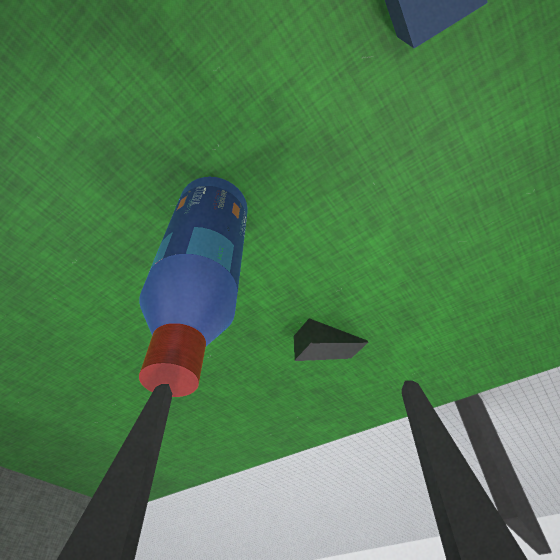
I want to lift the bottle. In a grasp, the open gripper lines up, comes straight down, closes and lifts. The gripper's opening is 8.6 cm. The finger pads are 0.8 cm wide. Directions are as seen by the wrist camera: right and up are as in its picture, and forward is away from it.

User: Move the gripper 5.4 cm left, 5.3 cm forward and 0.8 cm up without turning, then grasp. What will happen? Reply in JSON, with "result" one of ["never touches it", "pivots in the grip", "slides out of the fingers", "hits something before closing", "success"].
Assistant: {"result": "success"}
